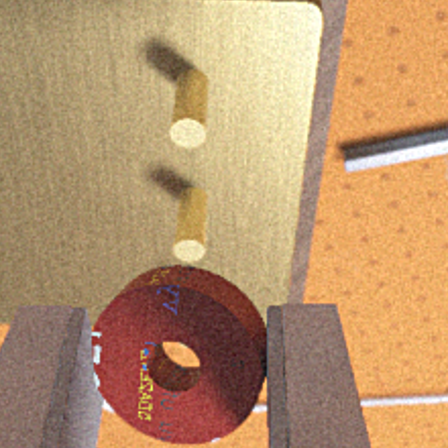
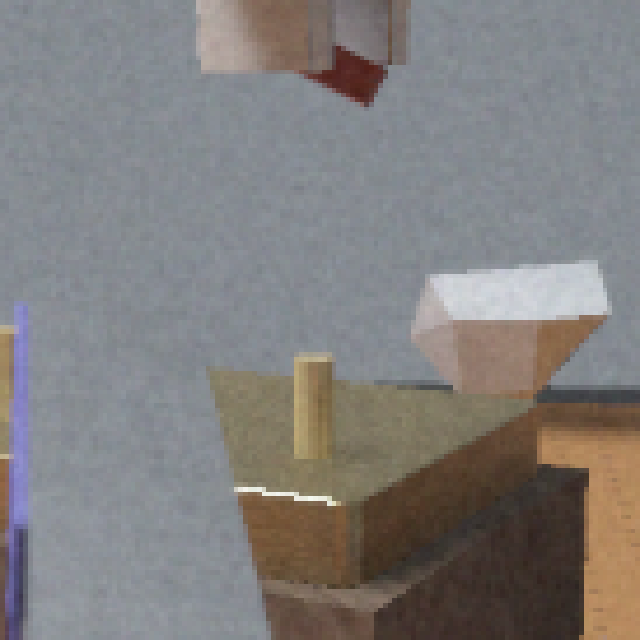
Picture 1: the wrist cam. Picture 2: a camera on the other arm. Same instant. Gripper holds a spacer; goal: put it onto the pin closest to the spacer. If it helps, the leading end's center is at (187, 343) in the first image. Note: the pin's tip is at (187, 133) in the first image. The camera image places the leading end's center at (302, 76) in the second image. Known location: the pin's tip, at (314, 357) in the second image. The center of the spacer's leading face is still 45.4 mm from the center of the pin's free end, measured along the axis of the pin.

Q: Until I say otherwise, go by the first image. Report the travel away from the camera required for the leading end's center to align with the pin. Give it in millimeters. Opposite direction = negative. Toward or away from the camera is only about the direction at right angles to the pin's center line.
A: -0.6
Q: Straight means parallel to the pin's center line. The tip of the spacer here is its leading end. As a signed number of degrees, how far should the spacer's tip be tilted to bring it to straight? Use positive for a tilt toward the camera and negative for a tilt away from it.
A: +23°
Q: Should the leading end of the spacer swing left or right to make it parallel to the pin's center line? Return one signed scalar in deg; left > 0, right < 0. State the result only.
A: 15
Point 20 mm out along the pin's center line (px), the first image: (180, 209)
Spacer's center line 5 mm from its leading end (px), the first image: (176, 361)
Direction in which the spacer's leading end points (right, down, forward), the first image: [0.21, -0.30, 0.93]
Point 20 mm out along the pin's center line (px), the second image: (314, 235)
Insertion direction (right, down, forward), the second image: [0.02, 0.98, 0.18]
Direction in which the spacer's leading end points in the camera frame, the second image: [-0.44, 0.88, 0.19]
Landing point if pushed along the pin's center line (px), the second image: (302, 360)
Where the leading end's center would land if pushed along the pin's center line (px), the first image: (203, 138)
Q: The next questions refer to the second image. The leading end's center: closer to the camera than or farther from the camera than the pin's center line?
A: Closer
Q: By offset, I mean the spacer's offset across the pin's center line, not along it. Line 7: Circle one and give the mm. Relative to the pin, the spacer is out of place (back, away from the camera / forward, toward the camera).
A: Forward, toward the camera, 2.1 mm
